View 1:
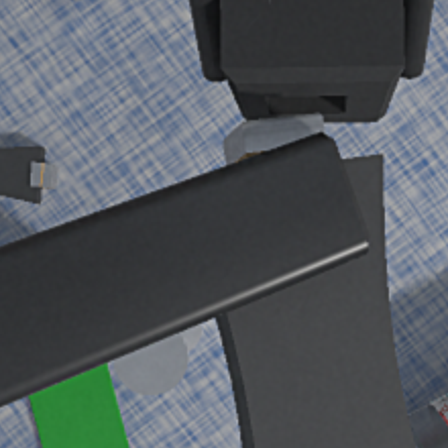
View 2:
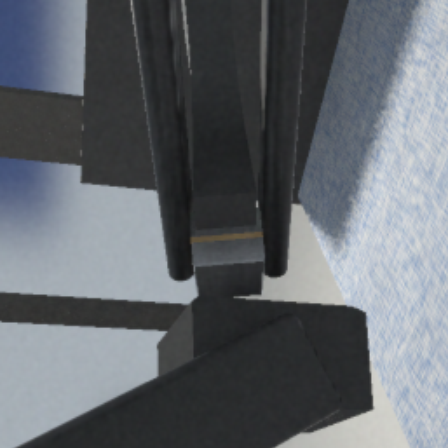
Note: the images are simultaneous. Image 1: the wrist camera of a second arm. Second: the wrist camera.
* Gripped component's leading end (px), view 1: (270, 126)
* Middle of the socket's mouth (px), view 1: (307, 105)
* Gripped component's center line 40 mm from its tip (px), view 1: (327, 444)
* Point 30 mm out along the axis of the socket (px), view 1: (311, 334)
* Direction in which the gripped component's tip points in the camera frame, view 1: [-0.18, -0.98, 0.00]
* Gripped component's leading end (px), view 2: (229, 281)
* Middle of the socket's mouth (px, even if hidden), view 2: (258, 318)
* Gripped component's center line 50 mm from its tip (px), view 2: (207, 19)
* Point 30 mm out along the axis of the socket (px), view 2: (248, 139)
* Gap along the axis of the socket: 3.8 mm
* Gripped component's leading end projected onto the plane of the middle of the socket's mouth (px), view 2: (230, 306)
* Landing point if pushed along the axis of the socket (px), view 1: (269, 95)

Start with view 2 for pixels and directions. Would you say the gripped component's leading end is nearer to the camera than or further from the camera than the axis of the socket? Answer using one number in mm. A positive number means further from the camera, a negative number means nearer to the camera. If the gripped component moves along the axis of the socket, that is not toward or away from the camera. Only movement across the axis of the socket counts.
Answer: -6.4

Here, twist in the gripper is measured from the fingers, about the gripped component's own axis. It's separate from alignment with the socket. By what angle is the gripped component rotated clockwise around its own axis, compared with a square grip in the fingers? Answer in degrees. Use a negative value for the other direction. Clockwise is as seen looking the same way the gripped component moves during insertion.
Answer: 0

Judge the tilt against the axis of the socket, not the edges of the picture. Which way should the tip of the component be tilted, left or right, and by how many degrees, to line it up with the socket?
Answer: Left, 2 degrees

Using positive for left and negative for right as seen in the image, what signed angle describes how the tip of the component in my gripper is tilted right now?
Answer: -2°

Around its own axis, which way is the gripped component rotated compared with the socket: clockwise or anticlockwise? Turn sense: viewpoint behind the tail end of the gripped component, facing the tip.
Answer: Clockwise

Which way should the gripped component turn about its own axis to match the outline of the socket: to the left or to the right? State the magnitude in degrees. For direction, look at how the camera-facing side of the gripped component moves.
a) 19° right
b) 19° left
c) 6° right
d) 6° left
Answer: a

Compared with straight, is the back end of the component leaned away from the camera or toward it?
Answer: Away from the camera

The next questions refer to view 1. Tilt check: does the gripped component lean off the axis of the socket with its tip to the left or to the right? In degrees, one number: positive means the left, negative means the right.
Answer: 9

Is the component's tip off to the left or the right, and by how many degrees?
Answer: The left, 9°
